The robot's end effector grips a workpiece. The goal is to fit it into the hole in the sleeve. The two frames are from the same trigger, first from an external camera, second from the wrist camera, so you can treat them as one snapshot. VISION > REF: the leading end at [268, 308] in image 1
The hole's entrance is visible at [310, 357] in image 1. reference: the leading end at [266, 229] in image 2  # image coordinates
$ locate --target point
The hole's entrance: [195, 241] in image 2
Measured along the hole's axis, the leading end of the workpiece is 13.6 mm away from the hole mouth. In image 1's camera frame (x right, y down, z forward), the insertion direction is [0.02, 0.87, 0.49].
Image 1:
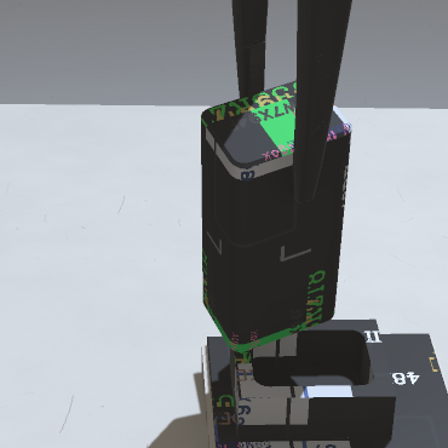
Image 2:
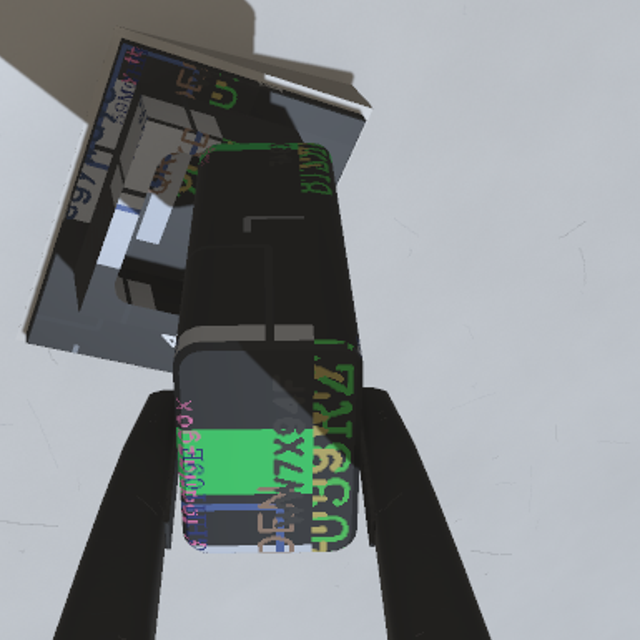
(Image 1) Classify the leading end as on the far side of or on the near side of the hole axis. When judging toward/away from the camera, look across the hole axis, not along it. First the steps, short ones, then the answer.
Image 1: leading end at [268, 308], hole at [310, 357]
Image 2: leading end at [266, 229], hole at [195, 241]
Let g be the gap along the axis, d the offset away from image 1's camera, and s the offset to the right in image 1
s ≈ -14.8 mm
In image 1 it looks 14.9 mm out along the axis: 0.77 g + 0.64 d + 0.01 s = 14.9
In image 2 it looks 15.3 mm across the axis (right is positive): 0.73 d - 0.68 s = 15.3
Solving: g = 13.6 mm, d = 7.2 mm
Answer: Far side
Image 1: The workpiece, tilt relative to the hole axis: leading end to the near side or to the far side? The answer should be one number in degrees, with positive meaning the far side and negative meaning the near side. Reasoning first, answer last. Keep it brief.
Leading end at [268, 308]
50 mm back along its center line: [272, 204]
If it were straight, that would be at [273, 181]
The difference has a component of 19.4 px to the near side
At about 1.74 px/mm, that's 19.4 / 1.74 = 11.1 mm
Its tail end leans asin(11.1 / 50) = 13° that way, so its leading end points to the far side
Answer: 13
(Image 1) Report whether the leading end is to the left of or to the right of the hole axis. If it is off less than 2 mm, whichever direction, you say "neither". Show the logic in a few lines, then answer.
Leading end at [268, 308], hole at [310, 357]
Gap along the axis ≈ 13.6 mm
Pushed straight in, it lands at [266, 340]
Its miss has a component of 44.3 px left
Scale that way ≈ 3.0 px/mm
Offset = 44.3 / 3.0 = 14.8 mm
Answer: Left
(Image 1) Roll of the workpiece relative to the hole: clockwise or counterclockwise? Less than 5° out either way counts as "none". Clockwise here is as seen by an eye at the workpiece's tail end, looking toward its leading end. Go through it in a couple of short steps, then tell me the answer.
Across its leading end, its midline runs from [218, 326] to [316, 290]
Matched to the hole, that would run from [213, 309] to [323, 306]
So it's rolled about 22° counterclockwise
Answer: Counterclockwise
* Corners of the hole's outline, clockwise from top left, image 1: [247, 331], [362, 329], [376, 385], [254, 386]
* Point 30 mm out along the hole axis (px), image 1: [314, 284]
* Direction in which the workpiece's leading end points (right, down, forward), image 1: [0.04, 0.74, 0.67]
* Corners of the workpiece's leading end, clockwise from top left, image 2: [203, 146], [327, 145], [324, 305], [209, 306]
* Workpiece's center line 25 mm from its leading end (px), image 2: [267, 280]
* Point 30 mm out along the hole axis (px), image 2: [217, 313]
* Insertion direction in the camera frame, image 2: [-0.21, -0.61, 0.76]
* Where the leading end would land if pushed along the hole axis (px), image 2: [254, 199]
